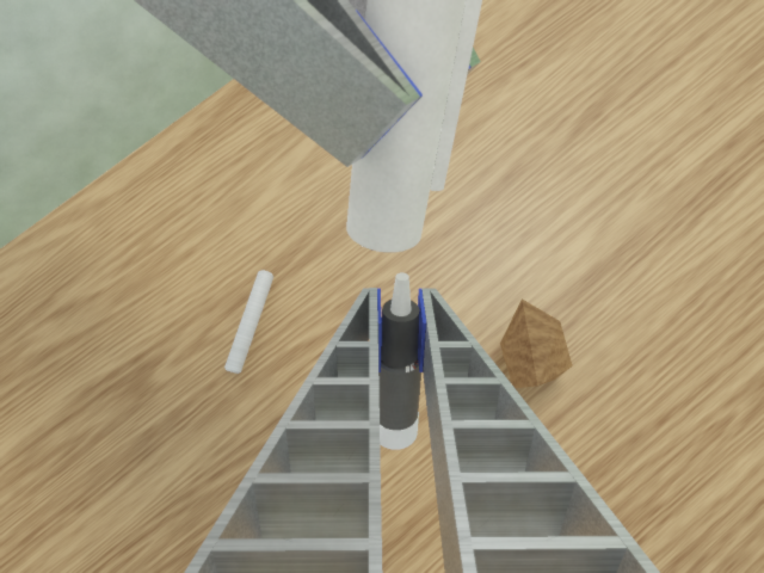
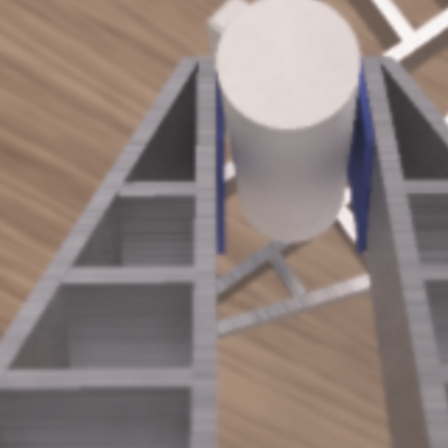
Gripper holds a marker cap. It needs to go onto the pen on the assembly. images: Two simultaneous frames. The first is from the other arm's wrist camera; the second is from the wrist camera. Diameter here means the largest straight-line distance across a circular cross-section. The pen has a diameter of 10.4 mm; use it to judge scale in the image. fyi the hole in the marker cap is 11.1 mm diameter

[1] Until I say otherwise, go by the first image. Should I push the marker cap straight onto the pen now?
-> Not yet. Swing the marker cap's tail end 6° left, pivoting on its leading end. Move the marker cap 4.2 mm right and 18.9 mm away from the camera. Then push it straight on.
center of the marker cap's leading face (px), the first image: [383, 231]
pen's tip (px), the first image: [402, 276]
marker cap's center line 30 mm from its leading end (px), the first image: [406, 69]
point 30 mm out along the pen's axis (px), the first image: [407, 161]
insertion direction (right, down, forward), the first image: [-0.02, 0.79, 0.62]
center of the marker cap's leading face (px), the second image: [291, 190]
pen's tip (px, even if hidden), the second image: [159, 263]
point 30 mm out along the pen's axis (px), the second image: [148, 231]
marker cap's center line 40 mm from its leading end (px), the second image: [288, 87]
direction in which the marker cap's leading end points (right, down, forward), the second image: [0.03, 0.36, 0.93]
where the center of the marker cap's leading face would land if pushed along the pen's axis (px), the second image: [283, 221]
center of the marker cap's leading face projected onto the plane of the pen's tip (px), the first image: [381, 329]
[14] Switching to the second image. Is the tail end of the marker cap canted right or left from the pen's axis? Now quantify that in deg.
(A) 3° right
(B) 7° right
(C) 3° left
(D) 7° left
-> C
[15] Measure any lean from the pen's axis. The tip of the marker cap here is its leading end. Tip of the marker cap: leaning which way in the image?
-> Right
